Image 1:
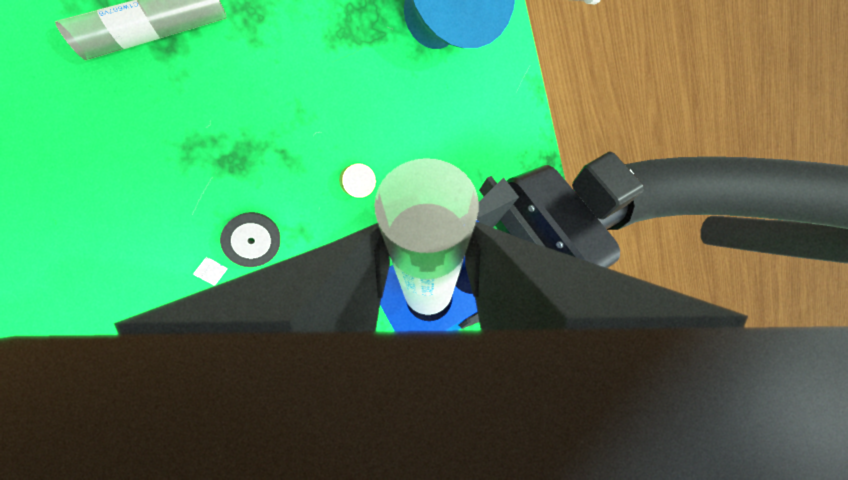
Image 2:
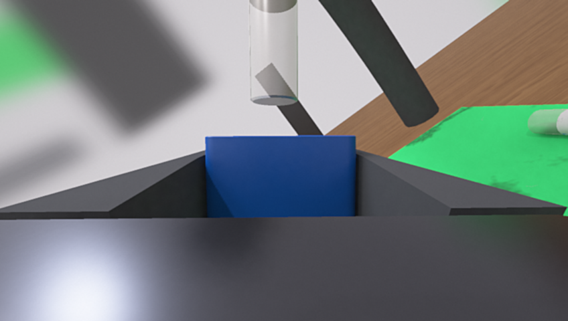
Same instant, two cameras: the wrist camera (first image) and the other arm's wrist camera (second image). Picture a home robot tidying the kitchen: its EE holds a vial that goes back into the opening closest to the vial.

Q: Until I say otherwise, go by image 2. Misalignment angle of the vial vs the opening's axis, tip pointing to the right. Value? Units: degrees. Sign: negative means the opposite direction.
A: 0
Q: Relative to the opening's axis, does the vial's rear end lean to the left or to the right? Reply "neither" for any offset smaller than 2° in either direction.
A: neither
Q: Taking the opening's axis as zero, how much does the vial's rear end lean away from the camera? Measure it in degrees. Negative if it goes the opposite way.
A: 0
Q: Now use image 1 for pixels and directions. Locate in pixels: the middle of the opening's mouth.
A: [429, 297]
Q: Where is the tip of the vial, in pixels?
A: [427, 290]
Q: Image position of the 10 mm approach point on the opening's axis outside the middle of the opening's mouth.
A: [429, 294]
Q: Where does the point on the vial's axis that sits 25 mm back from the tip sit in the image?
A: [427, 280]
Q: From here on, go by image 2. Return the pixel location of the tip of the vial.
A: [274, 101]
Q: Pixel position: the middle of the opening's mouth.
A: [274, 139]
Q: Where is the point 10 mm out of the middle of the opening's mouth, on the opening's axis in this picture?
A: [273, 122]
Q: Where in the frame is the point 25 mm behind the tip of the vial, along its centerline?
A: [273, 58]
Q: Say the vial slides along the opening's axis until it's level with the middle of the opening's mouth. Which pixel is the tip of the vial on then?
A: [274, 139]
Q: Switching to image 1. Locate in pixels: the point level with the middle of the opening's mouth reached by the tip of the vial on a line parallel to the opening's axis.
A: [428, 297]
